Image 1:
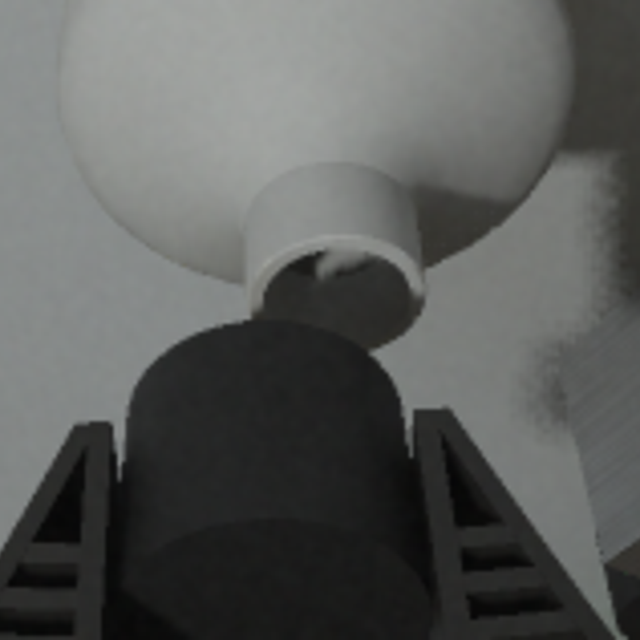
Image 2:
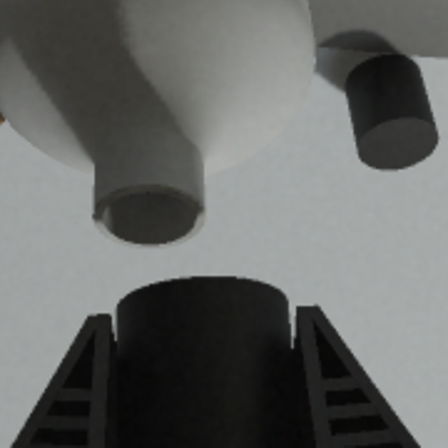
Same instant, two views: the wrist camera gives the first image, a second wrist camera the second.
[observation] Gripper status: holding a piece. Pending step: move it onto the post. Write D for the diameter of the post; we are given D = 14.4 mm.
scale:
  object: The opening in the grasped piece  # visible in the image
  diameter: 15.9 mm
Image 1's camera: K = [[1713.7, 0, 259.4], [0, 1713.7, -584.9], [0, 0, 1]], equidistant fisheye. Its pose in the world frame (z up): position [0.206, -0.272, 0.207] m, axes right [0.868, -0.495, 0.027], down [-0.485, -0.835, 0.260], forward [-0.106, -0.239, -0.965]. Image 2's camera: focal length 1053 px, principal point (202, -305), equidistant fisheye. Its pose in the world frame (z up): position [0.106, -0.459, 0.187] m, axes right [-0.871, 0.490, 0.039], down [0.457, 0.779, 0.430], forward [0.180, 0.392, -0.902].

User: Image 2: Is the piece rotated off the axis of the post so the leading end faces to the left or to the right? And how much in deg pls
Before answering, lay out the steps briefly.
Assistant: Leading end at (202, 306)
10 mm back along its center line: (206, 383)
If it were straight, that would be at (205, 377)
The difference has a component of 1.0 px to the right
At about 8.92 px/mm, that's 1.0 / 8.92 = 0.1 mm
Its tail end leans asin(0.1 / 10) = 1° that way, so its leading end points to the left
Final answer: 1° left
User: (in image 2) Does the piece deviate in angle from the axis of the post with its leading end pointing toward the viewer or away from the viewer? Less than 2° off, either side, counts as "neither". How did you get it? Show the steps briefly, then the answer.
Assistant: If it were straight, the piece would be seen about 59° from end-on
It's seen about 69° from end-on
Its tail end leans 69 - 59 = 10° away from the viewer, so its leading end points toward the viewer
Final answer: toward
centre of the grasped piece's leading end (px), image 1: (264, 424)
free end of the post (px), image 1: (337, 300)
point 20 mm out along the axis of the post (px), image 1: (354, 488)
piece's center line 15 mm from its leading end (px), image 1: (268, 556)
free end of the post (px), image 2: (149, 219)
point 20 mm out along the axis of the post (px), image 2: (150, 353)
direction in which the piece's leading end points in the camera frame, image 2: [-0.05, -0.59, 0.81]
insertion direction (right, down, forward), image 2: [-0.04, -0.43, 0.90]
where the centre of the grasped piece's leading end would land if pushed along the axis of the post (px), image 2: (197, 218)
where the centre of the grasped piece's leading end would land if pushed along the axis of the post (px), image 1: (259, 302)
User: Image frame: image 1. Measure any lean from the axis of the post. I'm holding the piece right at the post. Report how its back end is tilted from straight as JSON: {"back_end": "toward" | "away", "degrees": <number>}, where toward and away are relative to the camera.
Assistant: {"back_end": "toward", "degrees": 10}
